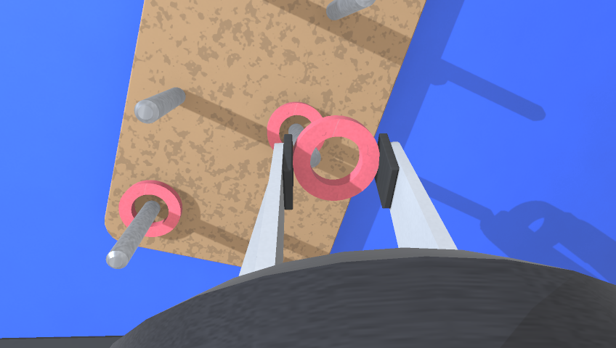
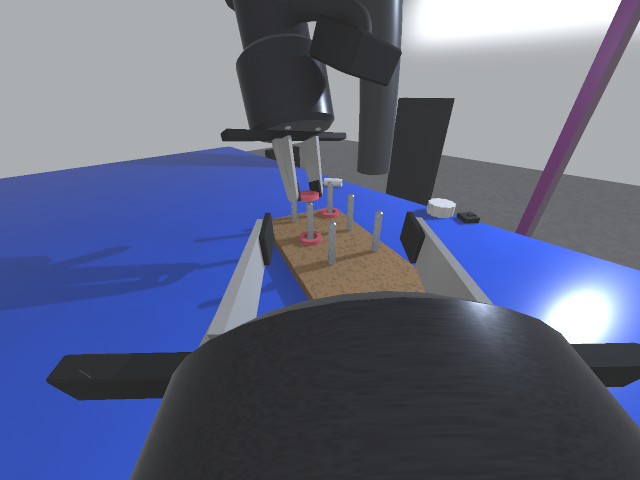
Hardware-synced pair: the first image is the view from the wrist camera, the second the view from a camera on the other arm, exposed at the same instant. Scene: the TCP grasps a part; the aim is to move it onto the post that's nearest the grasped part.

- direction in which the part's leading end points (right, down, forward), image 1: [-0.07, -0.39, 0.92]
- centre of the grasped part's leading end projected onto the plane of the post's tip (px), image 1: (329, 150)
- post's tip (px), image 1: (311, 159)
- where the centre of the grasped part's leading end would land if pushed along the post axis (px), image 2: (306, 204)

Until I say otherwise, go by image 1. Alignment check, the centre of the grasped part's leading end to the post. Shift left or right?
left
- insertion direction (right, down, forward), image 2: [0.01, 0.86, 0.51]
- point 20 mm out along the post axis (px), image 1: (322, 181)
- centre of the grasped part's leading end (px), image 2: (306, 198)
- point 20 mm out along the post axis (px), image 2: (308, 182)
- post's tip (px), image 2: (309, 202)

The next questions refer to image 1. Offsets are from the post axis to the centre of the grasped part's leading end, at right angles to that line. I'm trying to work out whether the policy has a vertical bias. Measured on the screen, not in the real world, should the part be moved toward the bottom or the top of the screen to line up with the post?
Bottom

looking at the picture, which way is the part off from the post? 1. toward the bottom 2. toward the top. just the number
2
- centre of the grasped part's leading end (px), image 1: (334, 156)
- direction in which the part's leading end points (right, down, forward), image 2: [0.01, 0.91, 0.42]

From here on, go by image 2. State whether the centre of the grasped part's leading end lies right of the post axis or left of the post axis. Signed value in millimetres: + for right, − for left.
-3
